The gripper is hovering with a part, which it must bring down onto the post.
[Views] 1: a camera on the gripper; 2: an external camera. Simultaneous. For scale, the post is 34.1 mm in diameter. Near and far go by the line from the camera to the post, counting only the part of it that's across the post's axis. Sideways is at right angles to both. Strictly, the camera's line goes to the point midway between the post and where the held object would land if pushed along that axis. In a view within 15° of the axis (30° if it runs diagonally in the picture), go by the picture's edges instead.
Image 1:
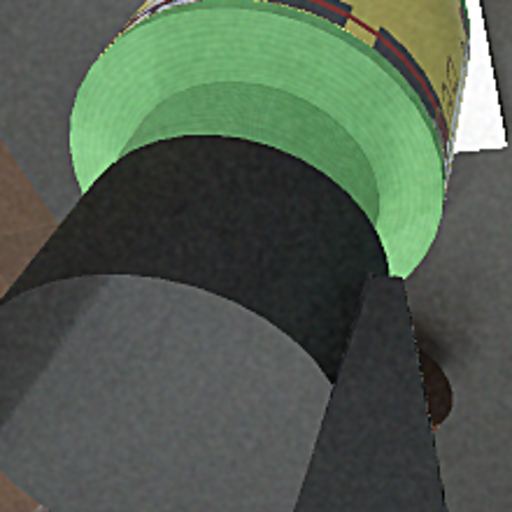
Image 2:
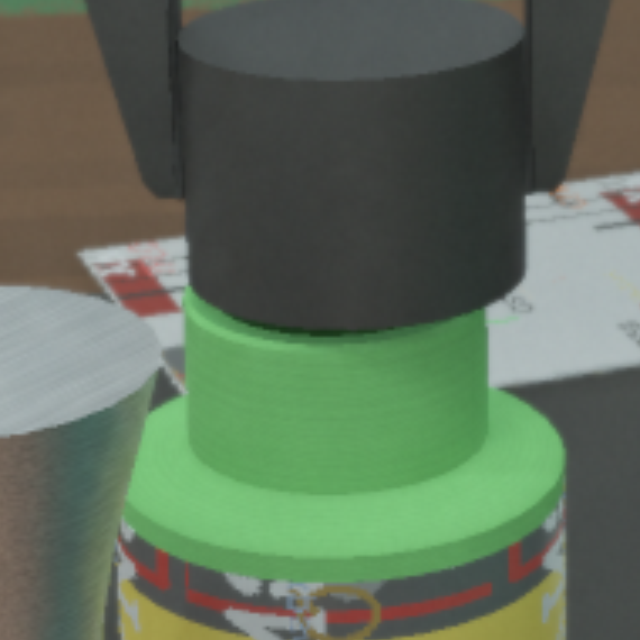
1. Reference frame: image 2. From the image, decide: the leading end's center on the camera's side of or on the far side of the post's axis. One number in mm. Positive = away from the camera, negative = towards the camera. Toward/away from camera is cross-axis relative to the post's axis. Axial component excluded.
+0.4
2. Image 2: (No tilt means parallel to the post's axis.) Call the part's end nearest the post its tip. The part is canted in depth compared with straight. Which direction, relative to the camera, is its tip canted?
Toward the camera
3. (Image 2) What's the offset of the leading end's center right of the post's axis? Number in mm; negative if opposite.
+2.6
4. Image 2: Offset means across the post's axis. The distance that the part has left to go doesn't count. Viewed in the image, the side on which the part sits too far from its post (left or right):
Right
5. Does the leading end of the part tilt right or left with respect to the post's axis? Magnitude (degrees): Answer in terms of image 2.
0 degrees
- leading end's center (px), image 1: x=236, y=269
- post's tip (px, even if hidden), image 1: x=221, y=267
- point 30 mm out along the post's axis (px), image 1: x=140, y=444
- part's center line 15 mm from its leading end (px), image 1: x=199, y=346
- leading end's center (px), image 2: x=357, y=273
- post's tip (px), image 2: x=334, y=288
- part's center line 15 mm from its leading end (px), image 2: x=353, y=144
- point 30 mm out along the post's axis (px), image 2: x=328, y=31
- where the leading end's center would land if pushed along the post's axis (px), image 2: x=357, y=286
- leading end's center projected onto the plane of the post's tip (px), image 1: x=240, y=262
